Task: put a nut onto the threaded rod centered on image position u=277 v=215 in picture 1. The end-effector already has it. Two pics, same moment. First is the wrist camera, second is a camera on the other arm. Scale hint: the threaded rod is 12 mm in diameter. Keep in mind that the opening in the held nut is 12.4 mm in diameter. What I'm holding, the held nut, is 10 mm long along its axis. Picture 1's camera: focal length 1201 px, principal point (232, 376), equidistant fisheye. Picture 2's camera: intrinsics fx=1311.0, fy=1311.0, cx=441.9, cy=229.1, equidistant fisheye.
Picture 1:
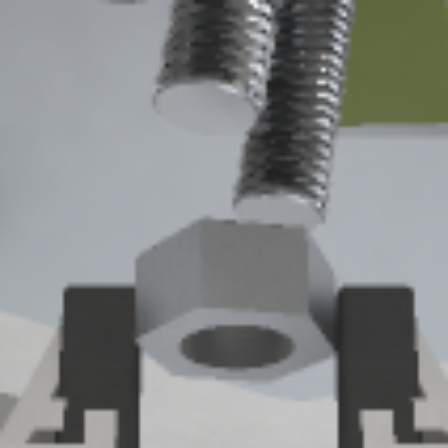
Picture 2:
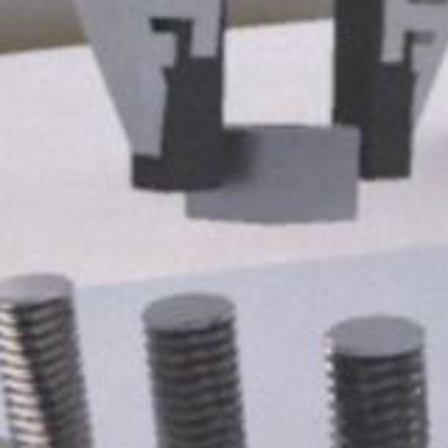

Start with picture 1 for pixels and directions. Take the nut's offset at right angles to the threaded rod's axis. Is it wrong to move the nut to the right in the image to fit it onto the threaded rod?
No
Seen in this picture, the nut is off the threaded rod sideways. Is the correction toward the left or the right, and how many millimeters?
Toward the right, 4 mm
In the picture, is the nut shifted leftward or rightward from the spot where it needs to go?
It's shifted leftward.
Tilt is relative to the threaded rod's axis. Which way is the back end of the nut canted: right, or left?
It's canted right.
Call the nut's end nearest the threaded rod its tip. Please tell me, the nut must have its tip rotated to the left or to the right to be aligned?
To the right.
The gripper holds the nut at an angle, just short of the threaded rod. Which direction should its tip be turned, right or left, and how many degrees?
Right, 9 degrees
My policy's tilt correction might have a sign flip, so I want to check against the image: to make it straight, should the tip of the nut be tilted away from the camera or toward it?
The tip should be tilted toward the camera.
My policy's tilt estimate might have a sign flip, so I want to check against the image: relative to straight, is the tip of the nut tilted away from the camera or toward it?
The tip is tilted away from the camera.
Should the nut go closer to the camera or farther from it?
Farther
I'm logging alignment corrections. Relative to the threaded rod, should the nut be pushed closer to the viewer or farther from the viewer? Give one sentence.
It should be pushed farther from the viewer.
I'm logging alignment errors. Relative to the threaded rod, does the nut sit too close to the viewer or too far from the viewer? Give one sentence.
It sits too close to the viewer.
